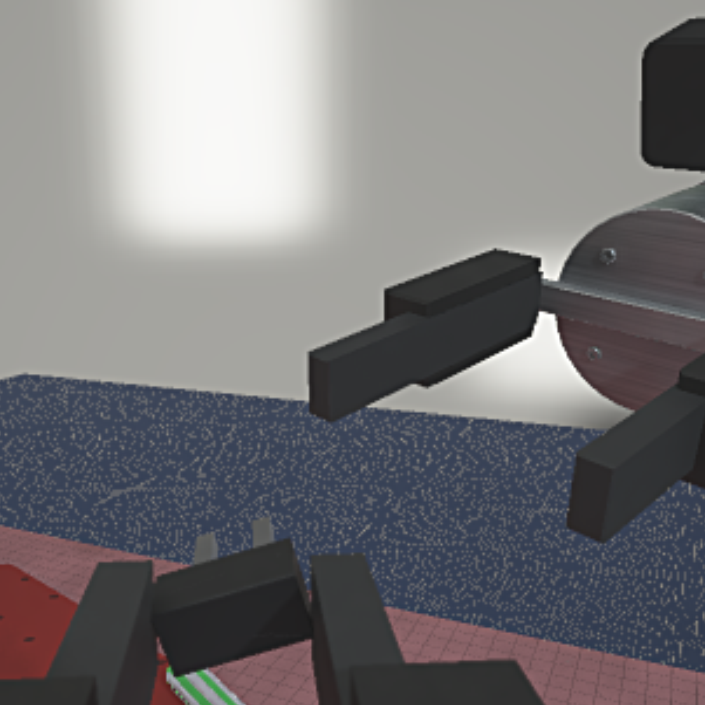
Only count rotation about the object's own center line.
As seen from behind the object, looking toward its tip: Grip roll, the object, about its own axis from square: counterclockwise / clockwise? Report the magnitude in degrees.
16 deg counterclockwise

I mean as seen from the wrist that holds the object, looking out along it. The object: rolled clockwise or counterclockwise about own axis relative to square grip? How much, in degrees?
16 deg counterclockwise
